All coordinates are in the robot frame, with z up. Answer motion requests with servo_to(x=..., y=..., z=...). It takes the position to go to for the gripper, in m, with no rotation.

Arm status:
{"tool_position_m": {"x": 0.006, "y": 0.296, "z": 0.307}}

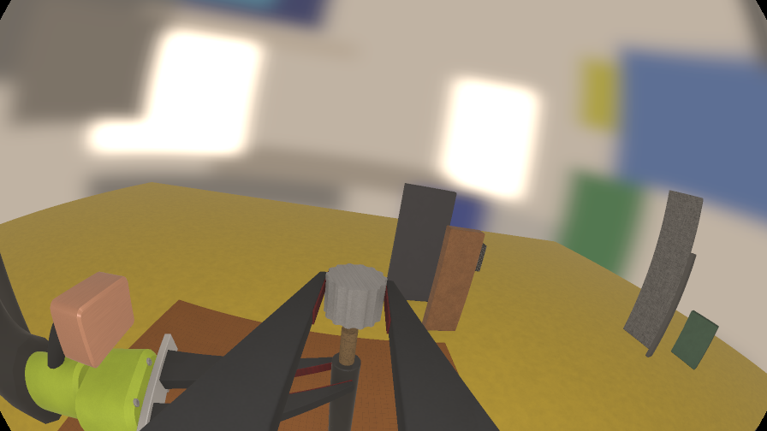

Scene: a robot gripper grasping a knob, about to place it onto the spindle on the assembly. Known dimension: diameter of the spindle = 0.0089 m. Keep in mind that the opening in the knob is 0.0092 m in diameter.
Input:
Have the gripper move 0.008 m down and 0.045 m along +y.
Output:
servo_to(x=0.006, y=0.341, z=0.299)
